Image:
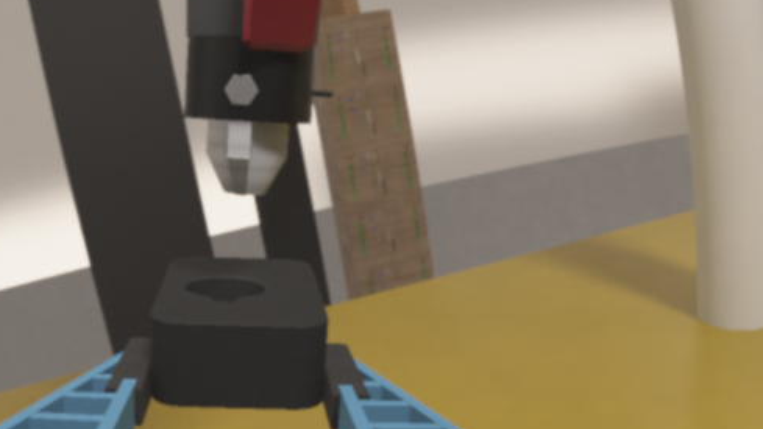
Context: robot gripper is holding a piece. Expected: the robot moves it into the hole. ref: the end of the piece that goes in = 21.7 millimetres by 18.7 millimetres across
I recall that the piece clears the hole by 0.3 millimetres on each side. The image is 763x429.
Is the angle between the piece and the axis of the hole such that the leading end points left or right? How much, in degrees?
Left, 1°
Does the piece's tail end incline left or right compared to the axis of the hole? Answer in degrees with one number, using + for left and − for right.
-1
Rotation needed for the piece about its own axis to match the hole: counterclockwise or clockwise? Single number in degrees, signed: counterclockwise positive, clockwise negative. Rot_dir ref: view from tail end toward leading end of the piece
8
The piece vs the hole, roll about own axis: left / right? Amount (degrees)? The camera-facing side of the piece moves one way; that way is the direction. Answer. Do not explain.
Left, 8°
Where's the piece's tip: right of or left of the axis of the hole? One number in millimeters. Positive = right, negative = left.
3.9
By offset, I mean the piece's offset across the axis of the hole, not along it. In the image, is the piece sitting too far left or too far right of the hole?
Right
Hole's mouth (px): [225, 285]
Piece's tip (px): [244, 192]
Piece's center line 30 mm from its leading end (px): [251, 64]
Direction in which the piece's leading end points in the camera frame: [-0.06, 0.96, 0.29]
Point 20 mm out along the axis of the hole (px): [227, 203]
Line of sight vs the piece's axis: 83°
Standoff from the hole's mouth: 22.7 mm
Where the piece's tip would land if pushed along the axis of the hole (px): [241, 285]
